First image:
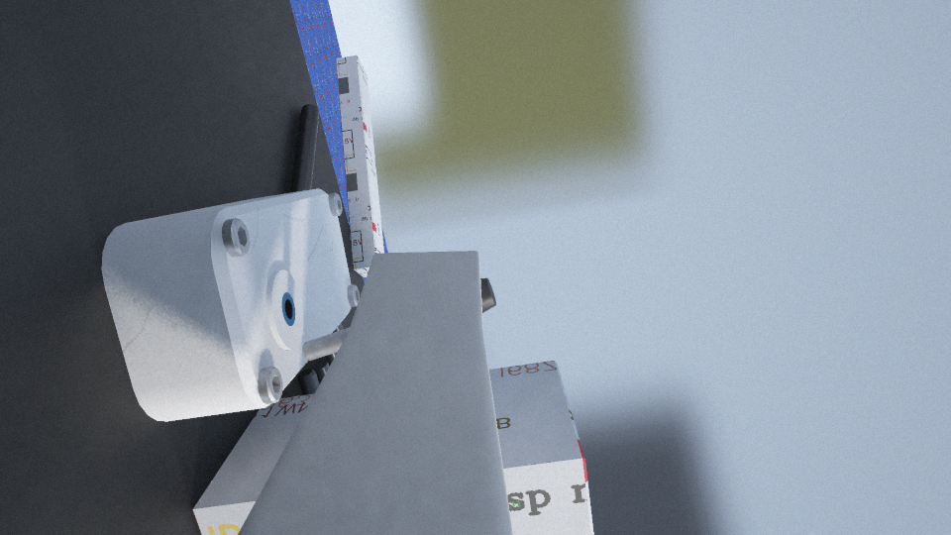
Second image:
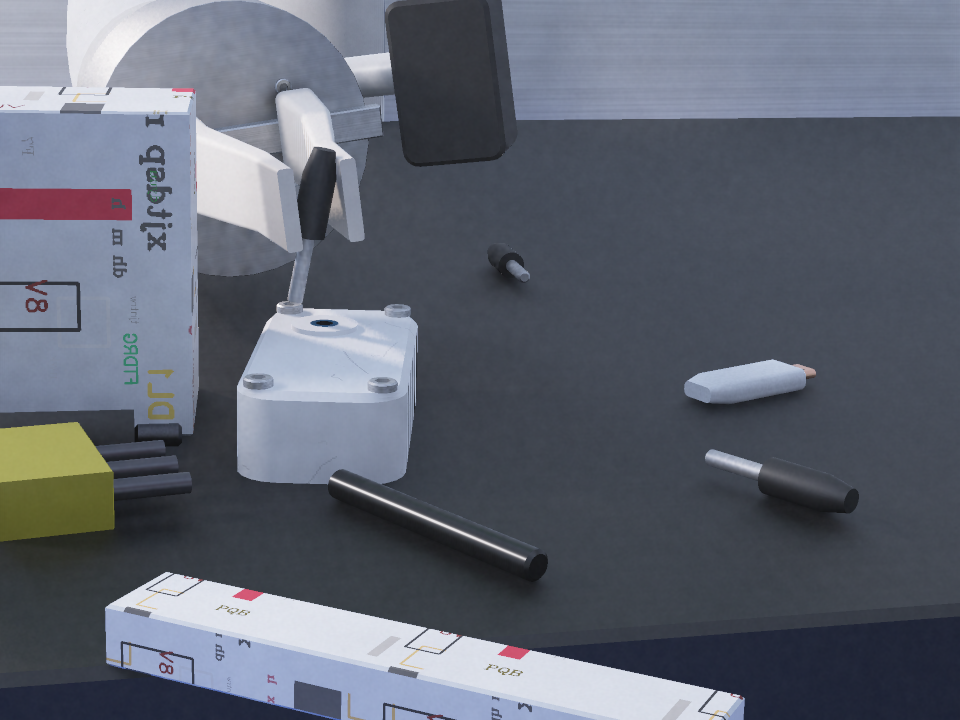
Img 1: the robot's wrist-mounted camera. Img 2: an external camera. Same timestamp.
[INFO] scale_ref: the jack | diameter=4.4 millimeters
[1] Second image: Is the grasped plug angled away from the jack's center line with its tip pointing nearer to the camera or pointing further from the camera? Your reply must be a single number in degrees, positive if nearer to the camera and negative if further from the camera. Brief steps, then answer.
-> If it were straight, the grasped plug would be seen about 76° from end-on
It's seen about 78° from end-on
Its tail end leans 78 - 76 = 2° further from the camera, so its tip points nearer to the camera
Answer: 2
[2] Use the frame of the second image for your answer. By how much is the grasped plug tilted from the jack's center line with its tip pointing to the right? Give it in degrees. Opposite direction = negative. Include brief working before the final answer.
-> Tip at (294, 303)
30 mm back along its center line: (316, 190)
If it were straight, that would be at (294, 188)
The difference has a component of 21.8 px to the right
At about 3.94 px/mm, that's 21.8 / 3.94 = 5.5 mm
Its tail end leans asin(5.5 / 30) = 11° that way, so its tip points to the left
Answer: -11
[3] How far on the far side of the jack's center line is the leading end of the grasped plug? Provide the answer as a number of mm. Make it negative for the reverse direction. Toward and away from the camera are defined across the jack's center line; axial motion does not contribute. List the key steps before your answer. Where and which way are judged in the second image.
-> The second image: tip at (294, 303), jack at (324, 323)
The first image: tip at (305, 352), jack at (288, 309)
Let g be the gap along the axis, d the offset away from the second image's camera, and s the offset to the right in the second image
s ≈ -7.7 mm
In the second image it looks 5.1 mm out along the axis: 0.97 g + 0.25 d = 5.1
In the first image it looks 2.1 mm out along the axis: 0.94 g - 0.34 d - 0.11 s = 2.1
Solving: g = 3.6 mm, d = 6.3 mm
Answer: 6.3
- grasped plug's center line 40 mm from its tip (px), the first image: (488, 292)
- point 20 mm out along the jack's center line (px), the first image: (380, 295)
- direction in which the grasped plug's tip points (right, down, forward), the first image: [-0.94, 0.31, 0.12]
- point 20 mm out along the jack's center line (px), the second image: (325, 246)
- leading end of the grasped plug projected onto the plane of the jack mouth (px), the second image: (294, 316)
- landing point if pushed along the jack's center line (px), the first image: (288, 354)
